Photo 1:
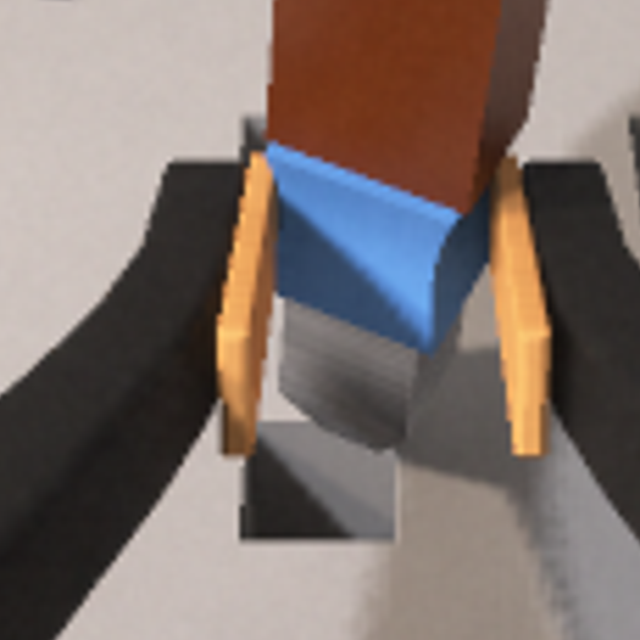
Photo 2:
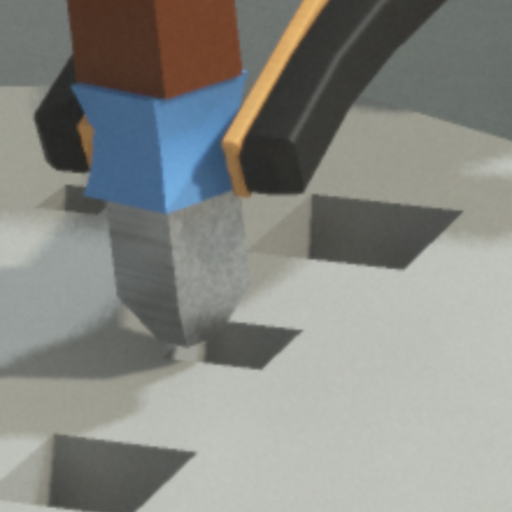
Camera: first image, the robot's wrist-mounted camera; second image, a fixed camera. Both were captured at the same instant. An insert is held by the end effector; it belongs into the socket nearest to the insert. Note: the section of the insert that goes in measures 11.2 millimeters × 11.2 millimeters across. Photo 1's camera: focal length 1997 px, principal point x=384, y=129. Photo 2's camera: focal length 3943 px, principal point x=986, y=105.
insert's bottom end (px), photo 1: x=363, y=419
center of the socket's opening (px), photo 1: x=319, y=480
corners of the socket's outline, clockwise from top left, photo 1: x=246, y=422, x=396, y=422, x=397, y=541, x=238, y=541
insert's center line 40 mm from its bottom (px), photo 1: x=408, y=49
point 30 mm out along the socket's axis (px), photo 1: x=311, y=206
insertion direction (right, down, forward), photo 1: [0.00, 0.78, 0.63]
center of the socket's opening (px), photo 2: x=233, y=343
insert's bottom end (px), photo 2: x=189, y=338
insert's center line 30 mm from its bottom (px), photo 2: x=161, y=98
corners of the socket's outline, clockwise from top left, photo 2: x=162, y=357, x=206, y=318, x=303, y=330, x=261, y=370
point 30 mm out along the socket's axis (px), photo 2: x=223, y=111
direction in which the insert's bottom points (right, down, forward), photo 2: [0.05, 0.96, 0.28]
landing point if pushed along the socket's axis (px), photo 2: x=190, y=355
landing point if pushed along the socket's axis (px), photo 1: x=363, y=437
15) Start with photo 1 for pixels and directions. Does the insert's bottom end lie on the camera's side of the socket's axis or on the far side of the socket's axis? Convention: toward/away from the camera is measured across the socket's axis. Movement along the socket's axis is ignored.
far side
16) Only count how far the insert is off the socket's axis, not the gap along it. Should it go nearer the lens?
Yes
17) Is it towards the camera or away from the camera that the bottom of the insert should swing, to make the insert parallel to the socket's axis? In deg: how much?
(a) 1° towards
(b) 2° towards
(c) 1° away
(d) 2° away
b
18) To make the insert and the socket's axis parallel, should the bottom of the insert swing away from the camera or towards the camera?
towards
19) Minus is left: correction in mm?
-3.7 mm
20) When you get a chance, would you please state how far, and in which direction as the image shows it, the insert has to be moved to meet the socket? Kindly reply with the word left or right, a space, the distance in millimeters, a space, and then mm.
left 3.7 mm
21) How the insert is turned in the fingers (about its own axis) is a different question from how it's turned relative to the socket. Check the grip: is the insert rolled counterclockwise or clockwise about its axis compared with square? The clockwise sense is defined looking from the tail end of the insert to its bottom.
clockwise
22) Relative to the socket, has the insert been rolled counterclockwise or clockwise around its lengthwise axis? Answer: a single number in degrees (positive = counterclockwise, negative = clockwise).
-24
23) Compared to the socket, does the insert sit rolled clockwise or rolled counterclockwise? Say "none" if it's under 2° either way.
clockwise
